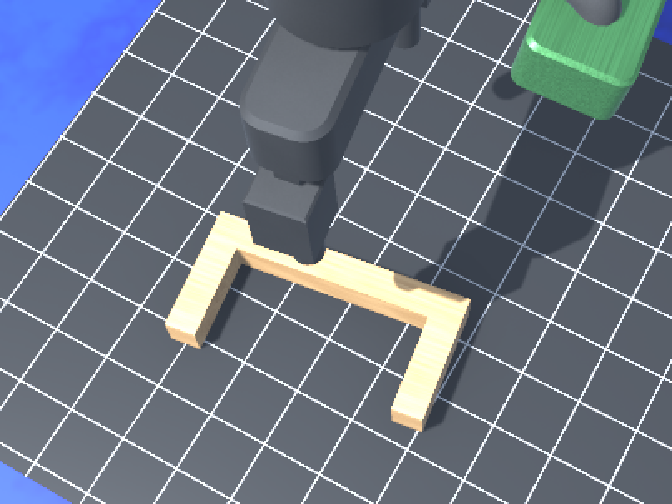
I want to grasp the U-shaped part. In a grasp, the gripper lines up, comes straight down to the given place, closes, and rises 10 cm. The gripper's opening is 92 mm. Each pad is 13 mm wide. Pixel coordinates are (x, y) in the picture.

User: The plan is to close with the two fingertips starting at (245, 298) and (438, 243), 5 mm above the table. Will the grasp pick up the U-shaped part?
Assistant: No.
